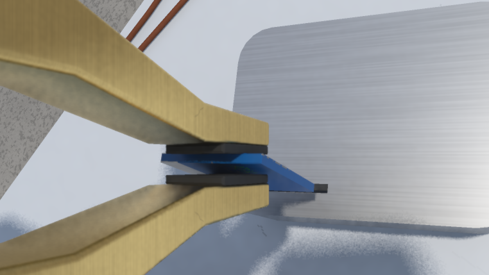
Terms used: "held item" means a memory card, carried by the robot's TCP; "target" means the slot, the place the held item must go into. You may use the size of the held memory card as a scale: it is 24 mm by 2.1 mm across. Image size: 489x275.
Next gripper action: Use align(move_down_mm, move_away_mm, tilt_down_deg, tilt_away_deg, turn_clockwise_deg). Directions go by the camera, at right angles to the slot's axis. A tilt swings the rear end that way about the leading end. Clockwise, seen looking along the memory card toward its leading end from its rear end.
align(-1.4, 0.4, 1, 1, 0)
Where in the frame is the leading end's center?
[271, 186]
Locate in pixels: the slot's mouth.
[286, 187]
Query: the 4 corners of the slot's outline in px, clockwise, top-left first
[248, 181], [328, 184], [327, 193], [247, 190]
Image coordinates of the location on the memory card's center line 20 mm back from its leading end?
[235, 170]
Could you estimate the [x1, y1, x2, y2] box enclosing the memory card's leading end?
[230, 181, 314, 192]
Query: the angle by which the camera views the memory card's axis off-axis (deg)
26
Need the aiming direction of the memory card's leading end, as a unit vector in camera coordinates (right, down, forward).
[0.40, 0.22, 0.89]
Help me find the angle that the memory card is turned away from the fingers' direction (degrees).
15
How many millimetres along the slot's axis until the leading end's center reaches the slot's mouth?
9.9 mm
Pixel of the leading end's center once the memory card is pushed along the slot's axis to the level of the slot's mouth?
[285, 192]
